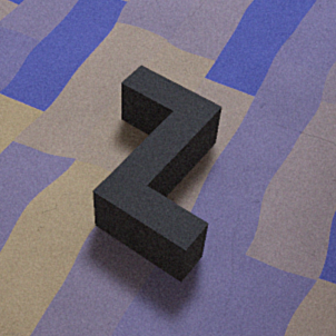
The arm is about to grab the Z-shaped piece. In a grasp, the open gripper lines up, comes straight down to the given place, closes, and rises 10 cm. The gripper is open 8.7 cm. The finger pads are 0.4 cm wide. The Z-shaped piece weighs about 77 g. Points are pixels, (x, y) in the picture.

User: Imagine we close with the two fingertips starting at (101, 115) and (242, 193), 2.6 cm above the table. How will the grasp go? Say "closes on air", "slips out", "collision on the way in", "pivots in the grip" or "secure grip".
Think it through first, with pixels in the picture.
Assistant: Way in: clear.
The fingers overlap it by 0.3 cm from their tips.
Width at the pads: 1.7 cm
Once gripped, the pads press on it head-on.
Weight: about 77 g
Center of mass: (159, 165), 0.1 cm horizontally from the middle of where it's gripped
The pads can hold that.
Answer: secure grip
